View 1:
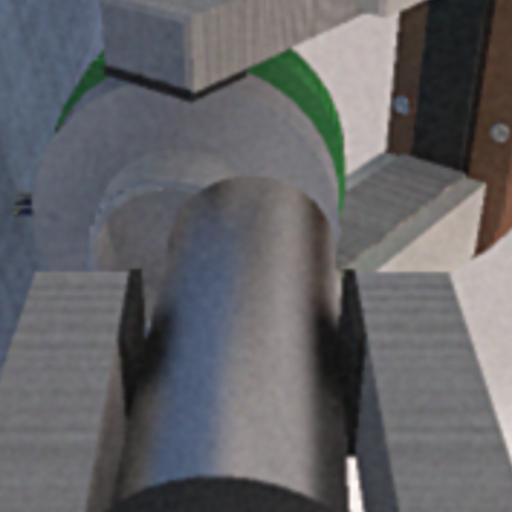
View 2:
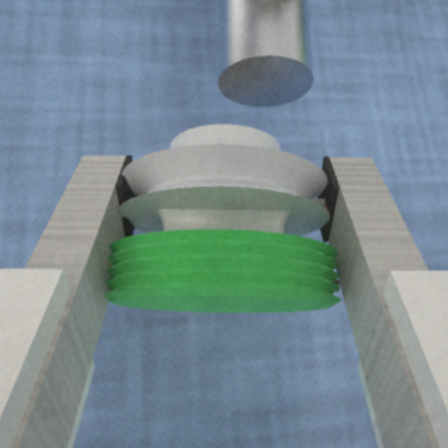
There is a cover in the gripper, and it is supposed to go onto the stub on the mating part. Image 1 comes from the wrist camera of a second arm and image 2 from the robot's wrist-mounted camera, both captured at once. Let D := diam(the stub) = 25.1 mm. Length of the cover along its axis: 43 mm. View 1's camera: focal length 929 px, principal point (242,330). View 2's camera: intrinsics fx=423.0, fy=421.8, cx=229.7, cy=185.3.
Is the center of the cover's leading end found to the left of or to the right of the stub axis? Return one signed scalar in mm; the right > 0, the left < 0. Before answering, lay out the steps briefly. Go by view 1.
Leading end at (175,261), stub at (251,250)
Gap along the axis ≈ 13.2 mm
Pushed straight on, it lands at (166,305)
Its miss has a component of 76.1 px to the left
Scale that way ≈ 6.48 px/mm
Offset = 76.1 / 6.48 = 11.7 mm
Final answer: -11.7
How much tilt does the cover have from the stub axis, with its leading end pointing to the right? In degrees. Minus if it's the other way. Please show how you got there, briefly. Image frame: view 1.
Leading end at (175,261)
30 mm back along its center line: (196,182)
If it were straight, that would be at (192,180)
The difference has a component of 5.0 px to the right
At about 5.12 px/mm, that's 5.0 / 5.12 = 1.0 mm
Its back end leans asin(1.0 / 30) = 2° that way, so its leading end points to the left
Final answer: -2
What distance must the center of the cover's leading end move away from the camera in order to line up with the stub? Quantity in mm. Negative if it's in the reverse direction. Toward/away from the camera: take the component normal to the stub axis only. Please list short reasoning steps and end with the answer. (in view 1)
View 1: leading end at (175,261), stub at (251,250)
View 2: leading end at (225,149), stub at (265,84)
Let g be the gap along the axis, d the offset away from view 1's camera, and s the offset to the right in view 1
s ≈ -11.7 mm
In view 1 it looks -2.9 mm out along the axis: 0.52 g - 0.85 d - 0.07 s = -2.9
In view 2 it looks 17.6 mm out along the axis: 0.85 g + 0.02 d - 0.52 s = 17.6
Solving: g = 13.3 mm, d = 12.5 mm
Final answer: -12.5
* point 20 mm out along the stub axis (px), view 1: (256,189)
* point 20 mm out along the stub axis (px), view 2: (267,154)
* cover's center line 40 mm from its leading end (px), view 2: (222,293)
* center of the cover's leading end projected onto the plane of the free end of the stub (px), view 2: (225,108)
